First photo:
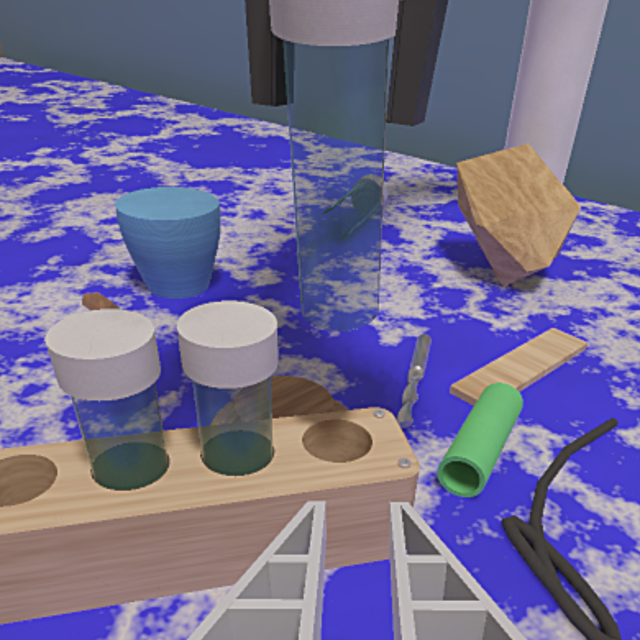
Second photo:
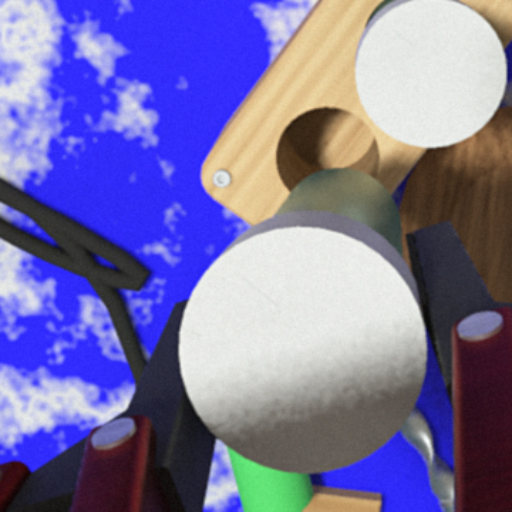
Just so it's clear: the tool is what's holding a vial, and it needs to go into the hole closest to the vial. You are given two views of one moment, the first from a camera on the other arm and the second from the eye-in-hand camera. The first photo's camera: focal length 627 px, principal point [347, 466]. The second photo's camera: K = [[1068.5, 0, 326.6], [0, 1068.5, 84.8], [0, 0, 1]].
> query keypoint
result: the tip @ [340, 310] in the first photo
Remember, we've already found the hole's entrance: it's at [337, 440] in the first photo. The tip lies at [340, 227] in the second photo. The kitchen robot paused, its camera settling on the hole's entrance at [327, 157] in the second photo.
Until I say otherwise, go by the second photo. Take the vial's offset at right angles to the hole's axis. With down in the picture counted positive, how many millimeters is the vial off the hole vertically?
3 mm
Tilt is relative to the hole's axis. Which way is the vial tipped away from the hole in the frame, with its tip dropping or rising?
dropping
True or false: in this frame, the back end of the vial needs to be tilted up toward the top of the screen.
False
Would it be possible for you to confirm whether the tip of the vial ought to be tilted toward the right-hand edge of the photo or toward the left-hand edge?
It ought to be tilted toward the left-hand edge.
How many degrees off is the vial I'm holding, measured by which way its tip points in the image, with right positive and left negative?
2°
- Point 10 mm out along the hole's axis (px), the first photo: [338, 415]
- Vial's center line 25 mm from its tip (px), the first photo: [338, 228]
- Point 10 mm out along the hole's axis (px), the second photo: [326, 168]
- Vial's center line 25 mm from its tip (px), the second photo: [332, 253]
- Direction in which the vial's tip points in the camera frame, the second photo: [0.06, -0.03, 1.00]
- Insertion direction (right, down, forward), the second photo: [0.02, -0.17, 0.99]
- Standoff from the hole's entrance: 44 mm
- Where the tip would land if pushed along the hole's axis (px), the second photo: [342, 169]
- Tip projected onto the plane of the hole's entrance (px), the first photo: [334, 432]
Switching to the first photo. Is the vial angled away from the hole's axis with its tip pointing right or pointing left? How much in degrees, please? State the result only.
3 degrees right
